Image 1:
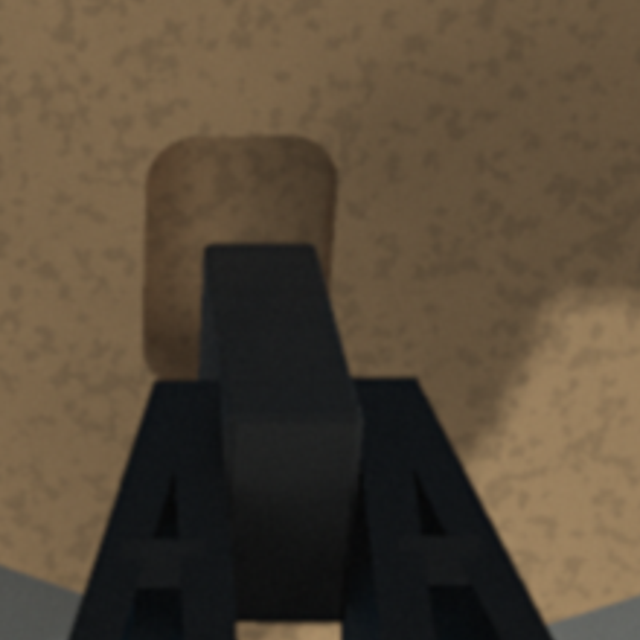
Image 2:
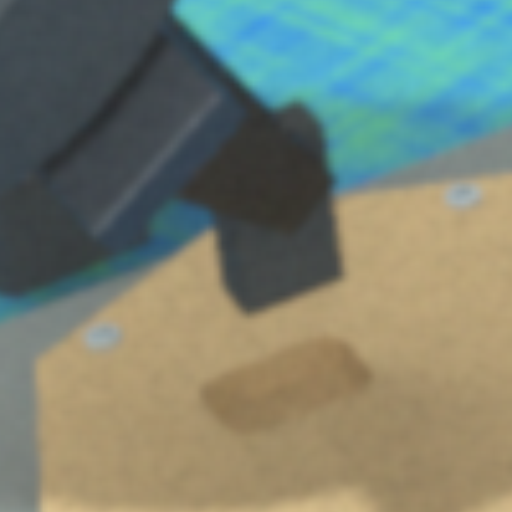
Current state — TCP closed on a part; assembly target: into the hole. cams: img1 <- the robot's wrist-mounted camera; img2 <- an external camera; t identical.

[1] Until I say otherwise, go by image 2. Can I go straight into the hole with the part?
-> Yes. It's lined up and straight, so guide it straight in.
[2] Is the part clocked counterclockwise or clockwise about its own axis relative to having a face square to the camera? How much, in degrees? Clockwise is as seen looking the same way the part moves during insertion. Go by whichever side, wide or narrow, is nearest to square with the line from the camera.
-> 21.5° counterclockwise
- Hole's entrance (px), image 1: (237, 267)
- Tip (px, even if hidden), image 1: (254, 336)
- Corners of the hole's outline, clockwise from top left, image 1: (146, 136), (341, 135), (322, 389), (140, 389)
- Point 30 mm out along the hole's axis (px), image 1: (269, 445)
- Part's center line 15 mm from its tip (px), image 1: (272, 434)
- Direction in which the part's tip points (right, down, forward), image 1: [0.03, -0.51, 0.86]
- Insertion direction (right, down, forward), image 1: [0.03, -0.51, 0.86]
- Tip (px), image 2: (284, 286)
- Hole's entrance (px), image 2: (286, 384)
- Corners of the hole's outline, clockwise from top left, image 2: (190, 387), (333, 329), (383, 382), (238, 442)
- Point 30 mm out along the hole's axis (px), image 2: (261, 212)
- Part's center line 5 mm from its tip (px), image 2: (280, 257)
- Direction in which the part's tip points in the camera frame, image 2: [0.00, 0.84, 0.54]
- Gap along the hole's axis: 16.5 mm
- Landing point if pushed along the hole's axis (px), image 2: (297, 380)
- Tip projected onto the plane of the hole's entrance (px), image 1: (238, 247)
